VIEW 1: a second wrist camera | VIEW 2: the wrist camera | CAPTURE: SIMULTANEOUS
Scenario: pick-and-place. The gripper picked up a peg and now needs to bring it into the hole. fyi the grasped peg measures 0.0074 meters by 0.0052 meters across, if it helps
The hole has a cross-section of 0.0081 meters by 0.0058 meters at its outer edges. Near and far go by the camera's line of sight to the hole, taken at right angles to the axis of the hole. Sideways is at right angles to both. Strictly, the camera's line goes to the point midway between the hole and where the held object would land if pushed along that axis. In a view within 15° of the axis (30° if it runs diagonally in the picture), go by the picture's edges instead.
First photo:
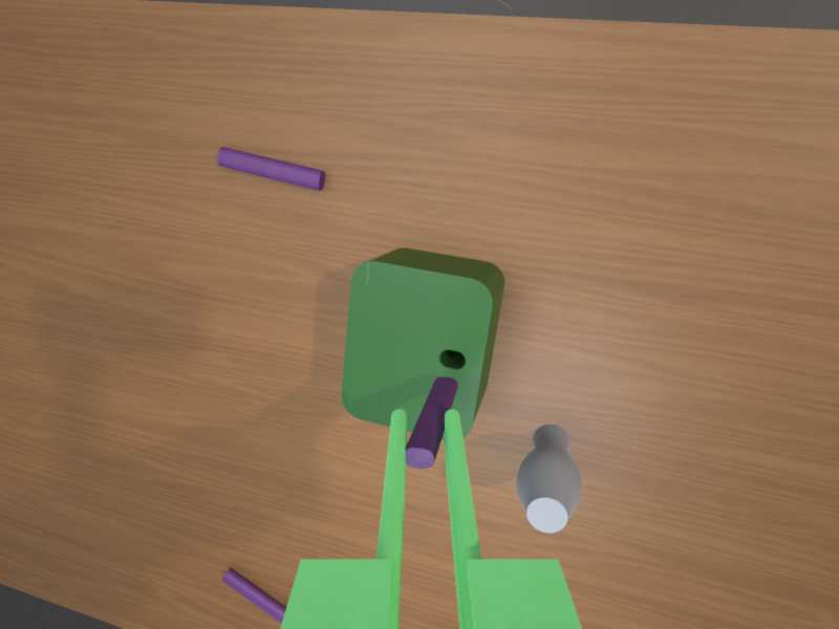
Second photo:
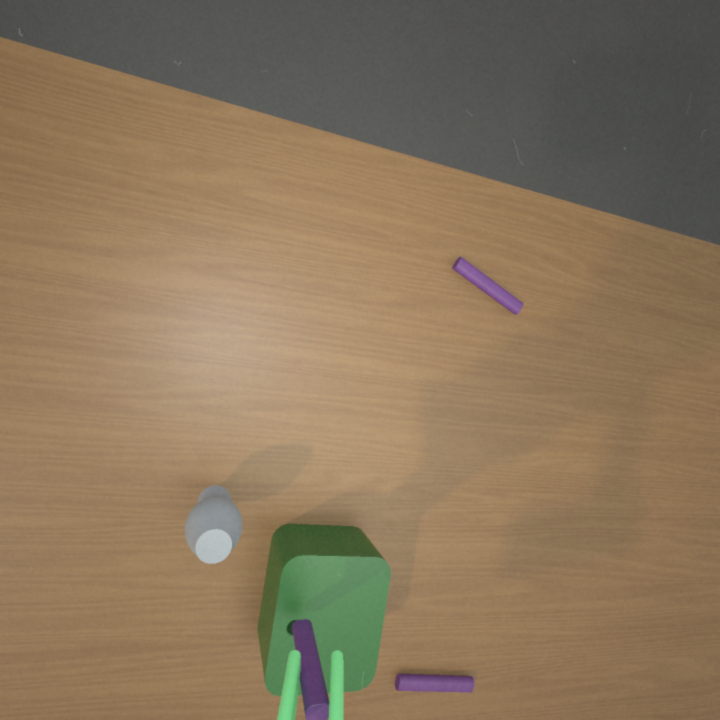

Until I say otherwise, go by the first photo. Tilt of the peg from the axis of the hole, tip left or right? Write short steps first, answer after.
Tip at [445, 384]
30 mm back along its center line: [428, 432]
If it were straight, that would be at [419, 429]
The difference has a component of 8.5 px right
At about 4.08 px/mm, that's 8.5 / 4.08 = 2.1 mm
Its back end leans asin(2.1 / 30) = 4° that way, so its tip points left
Answer: left
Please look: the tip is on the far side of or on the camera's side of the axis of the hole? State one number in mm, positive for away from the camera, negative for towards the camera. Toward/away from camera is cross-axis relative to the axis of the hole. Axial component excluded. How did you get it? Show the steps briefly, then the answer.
The first photo: tip at [445, 384], hole at [452, 359]
The second photo: tip at [302, 626], hole at [297, 627]
Let g be the gap along the axis, d the offset away from the first photo's camera, and s the offset to the right in the first photo
s ≈ 2.3 mm
In the first photo it looks 7.3 mm out along the axis: 0.38 g + 0.92 d - 0.02 s = 7.3
In the second photo it looks 0.1 mm out along the axis: 0.55 g - 0.59 d - 0.59 s = 0.1
Solving: g = 7.8 mm, d = 4.8 mm
Answer: 4.8
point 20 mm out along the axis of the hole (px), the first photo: [437, 383]
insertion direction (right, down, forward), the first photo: [0.26, -0.25, 0.93]
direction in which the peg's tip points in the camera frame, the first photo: [0.19, -0.26, 0.94]
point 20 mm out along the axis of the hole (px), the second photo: [307, 662]
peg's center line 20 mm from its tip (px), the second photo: [308, 661]
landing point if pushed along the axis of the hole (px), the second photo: [298, 614]
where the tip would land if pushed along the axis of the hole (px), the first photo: [451, 375]
